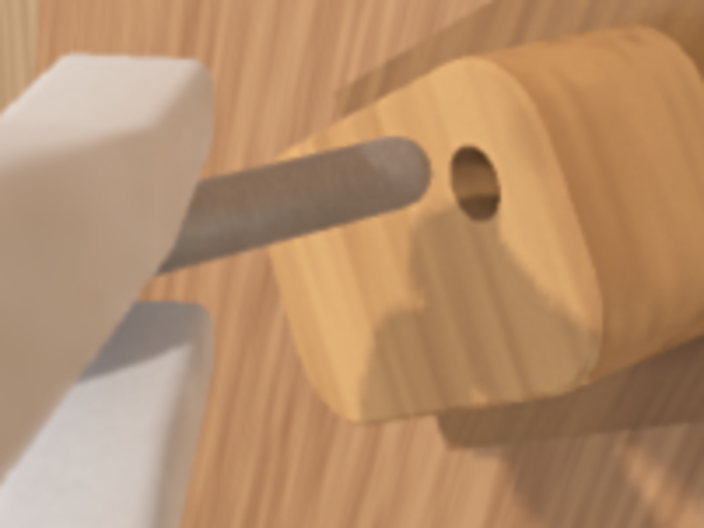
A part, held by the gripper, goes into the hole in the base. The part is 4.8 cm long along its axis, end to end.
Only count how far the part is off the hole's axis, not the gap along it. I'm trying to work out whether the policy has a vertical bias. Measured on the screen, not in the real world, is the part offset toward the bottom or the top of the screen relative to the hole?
Top

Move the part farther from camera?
Yes
